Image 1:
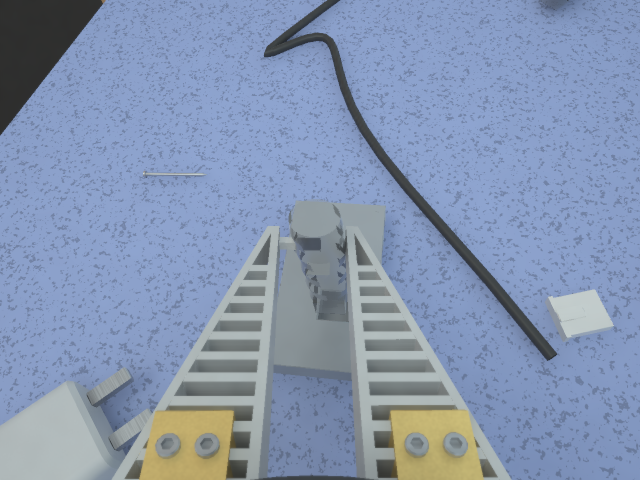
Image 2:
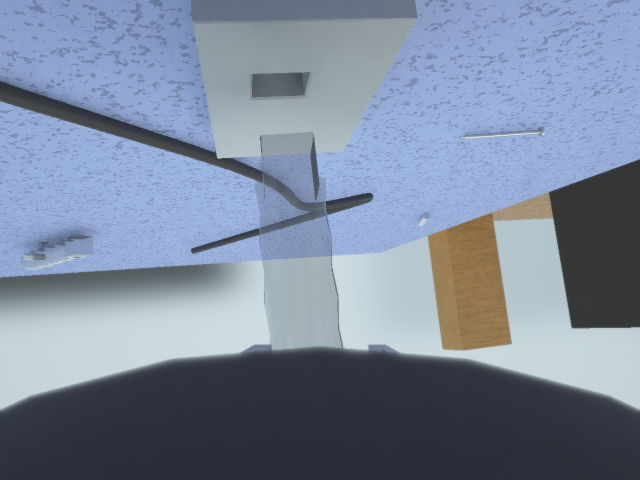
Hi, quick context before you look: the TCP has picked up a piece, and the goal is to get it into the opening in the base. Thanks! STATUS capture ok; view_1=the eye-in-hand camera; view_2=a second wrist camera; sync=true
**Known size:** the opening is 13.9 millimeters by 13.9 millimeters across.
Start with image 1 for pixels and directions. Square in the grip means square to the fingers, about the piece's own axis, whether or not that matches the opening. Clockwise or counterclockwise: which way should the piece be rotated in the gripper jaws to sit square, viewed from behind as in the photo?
Counterclockwise

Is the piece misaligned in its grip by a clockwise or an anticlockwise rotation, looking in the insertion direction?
Clockwise

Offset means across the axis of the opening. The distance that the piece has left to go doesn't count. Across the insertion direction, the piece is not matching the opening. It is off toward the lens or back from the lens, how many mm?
Toward the lens, 5 mm.

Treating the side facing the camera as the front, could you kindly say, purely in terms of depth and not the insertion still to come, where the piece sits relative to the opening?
In front of it

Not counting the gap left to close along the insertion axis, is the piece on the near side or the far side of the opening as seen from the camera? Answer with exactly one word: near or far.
near

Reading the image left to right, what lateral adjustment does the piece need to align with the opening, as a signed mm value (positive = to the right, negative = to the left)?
+1 mm

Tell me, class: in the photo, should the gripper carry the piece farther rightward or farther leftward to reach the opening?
It should carry it farther rightward.

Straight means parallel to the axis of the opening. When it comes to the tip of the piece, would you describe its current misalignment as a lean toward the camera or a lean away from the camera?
Away

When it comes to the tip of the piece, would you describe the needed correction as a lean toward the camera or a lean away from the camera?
Toward
